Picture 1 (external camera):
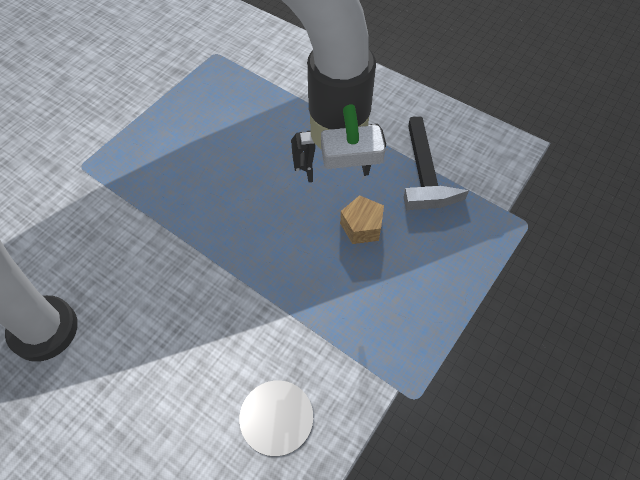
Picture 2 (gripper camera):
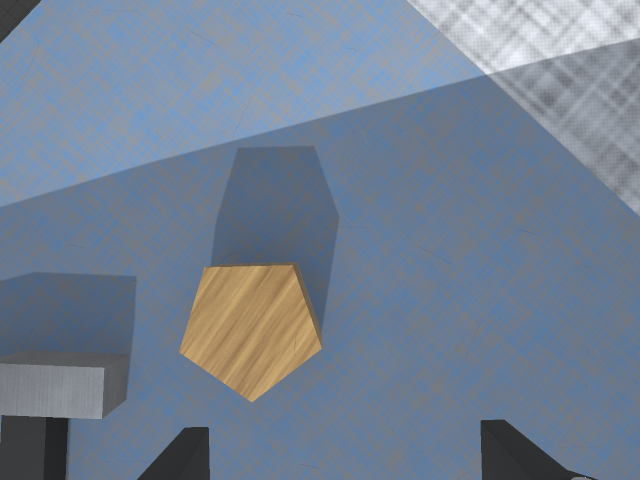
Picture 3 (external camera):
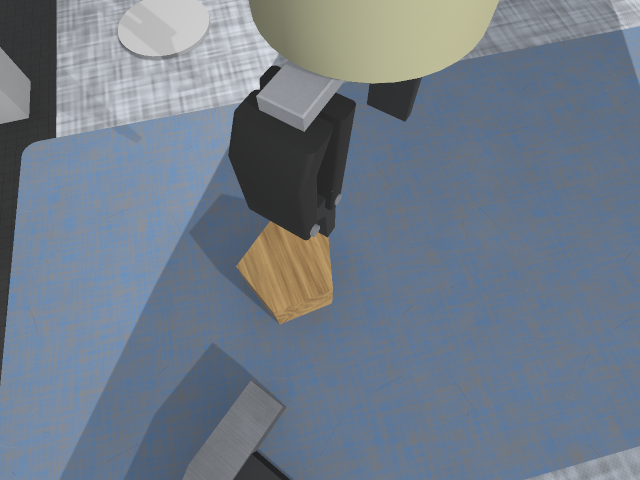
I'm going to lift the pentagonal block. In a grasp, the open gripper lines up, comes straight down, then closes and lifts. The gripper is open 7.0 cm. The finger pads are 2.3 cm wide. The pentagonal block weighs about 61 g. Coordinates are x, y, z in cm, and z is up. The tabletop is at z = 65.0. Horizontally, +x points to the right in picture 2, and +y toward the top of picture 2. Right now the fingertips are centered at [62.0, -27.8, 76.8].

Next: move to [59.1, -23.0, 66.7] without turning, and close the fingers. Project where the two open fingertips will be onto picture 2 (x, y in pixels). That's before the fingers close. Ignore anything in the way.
[207, 265] and [345, 261]

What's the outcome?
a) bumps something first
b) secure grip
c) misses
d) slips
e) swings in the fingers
b
